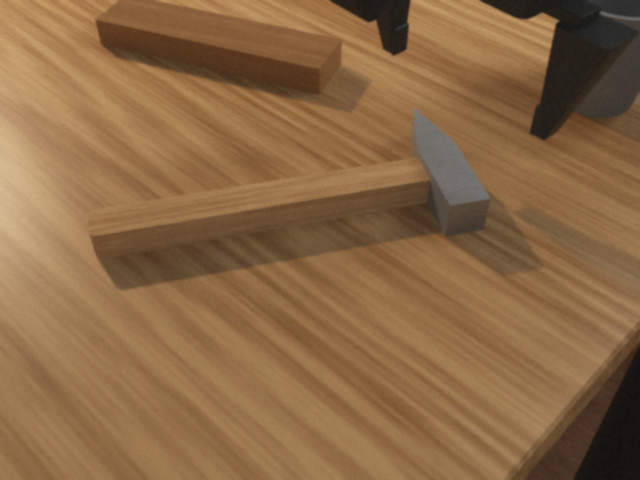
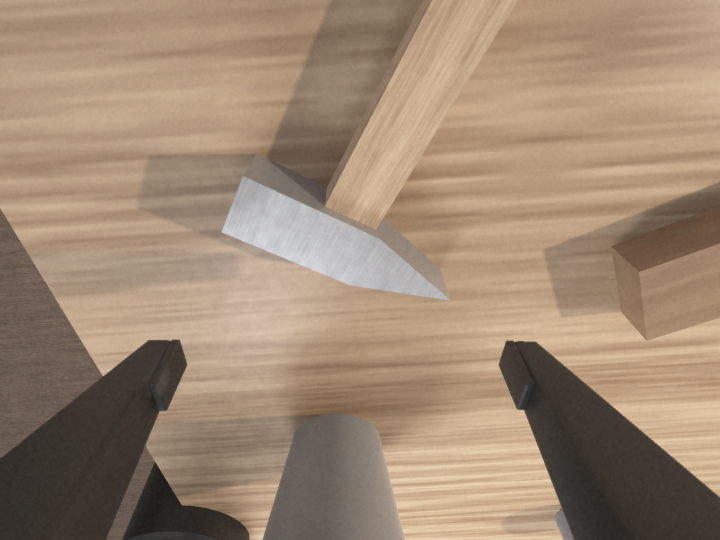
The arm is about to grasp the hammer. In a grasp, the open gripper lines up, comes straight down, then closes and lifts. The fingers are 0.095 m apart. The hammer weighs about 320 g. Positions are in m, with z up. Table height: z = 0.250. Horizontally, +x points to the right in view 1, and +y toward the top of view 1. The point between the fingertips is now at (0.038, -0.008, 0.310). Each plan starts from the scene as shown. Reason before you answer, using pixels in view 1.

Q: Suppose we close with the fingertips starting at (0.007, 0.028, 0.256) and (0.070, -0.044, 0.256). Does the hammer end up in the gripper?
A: Open fingertips: (393, 130) and (515, 209)
Their height above the table: 0.006 m
Way in: clear.
The fingers overlap it by 0.017 m from their tips.
Width at the pads: 0.040 m
Once gripped, the pads press on it about 15° from head-on.
Weight: about 320 g
Center of mass: (422, 179), 0.028 m horizontally from the middle of where it's gripped
The pads can hold that.
Answer: Yes.

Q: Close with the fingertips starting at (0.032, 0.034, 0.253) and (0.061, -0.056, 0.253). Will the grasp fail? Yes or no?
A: Open fingertips: (431, 129) and (502, 229)
Their height above the table: 0.003 m
Way in: clear.
The fingers overlap it by 0.019 m from their tips.
They only catch its edge, so the first finger pushes it aside.
Answer: Yes

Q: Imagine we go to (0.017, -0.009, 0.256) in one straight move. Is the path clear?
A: Path of the gripper's tip: (463, 89) to (414, 169)
Height above the table: 0.060 m to 0.006 m
After 0.043 m, a finger hits the hammer at (486, 192).
Answer: No.
